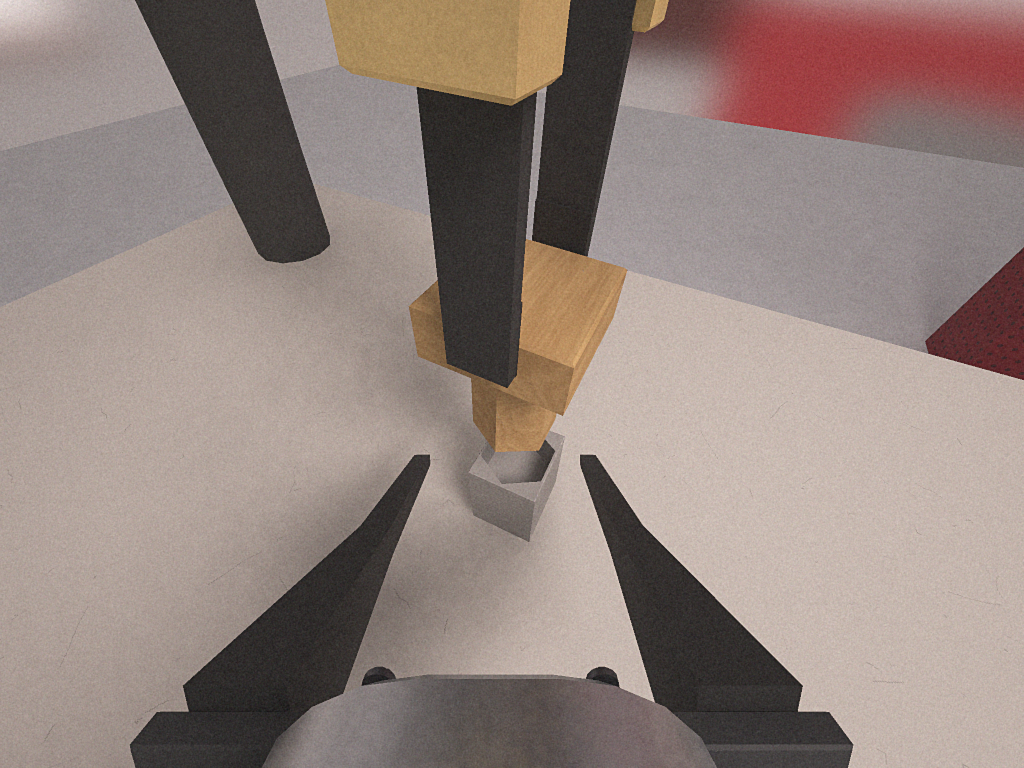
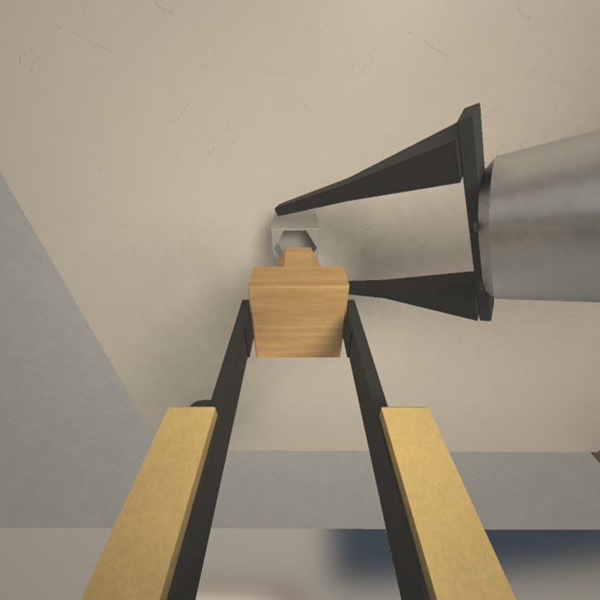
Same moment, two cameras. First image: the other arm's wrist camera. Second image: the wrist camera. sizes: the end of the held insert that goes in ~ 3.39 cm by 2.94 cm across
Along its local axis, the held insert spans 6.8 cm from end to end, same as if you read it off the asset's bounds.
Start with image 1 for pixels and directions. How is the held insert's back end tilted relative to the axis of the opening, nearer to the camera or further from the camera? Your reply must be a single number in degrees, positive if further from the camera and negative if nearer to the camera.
-1
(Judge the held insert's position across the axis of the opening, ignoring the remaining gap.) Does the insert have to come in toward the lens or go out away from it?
out
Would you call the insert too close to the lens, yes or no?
Yes
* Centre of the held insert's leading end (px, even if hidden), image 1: [514, 422]
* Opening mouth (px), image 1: [518, 453]
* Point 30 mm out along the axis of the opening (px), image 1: [520, 413]
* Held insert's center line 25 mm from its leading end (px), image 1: [517, 382]
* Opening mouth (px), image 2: [295, 248]
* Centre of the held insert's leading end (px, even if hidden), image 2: [298, 265]
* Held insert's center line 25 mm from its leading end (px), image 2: [298, 283]
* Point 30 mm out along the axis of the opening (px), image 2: [295, 266]
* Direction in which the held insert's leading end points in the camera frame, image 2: [0.00, -0.55, 0.84]
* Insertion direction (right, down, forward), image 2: [0.00, -0.57, 0.82]
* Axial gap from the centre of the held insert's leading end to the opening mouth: 26 mm
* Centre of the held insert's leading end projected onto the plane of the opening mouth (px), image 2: [298, 250]
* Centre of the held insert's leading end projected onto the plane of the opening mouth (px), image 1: [512, 455]
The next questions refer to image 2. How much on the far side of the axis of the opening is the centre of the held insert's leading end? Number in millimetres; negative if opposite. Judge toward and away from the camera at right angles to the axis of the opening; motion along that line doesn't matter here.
2
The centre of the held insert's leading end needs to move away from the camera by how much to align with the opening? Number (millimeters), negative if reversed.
-2
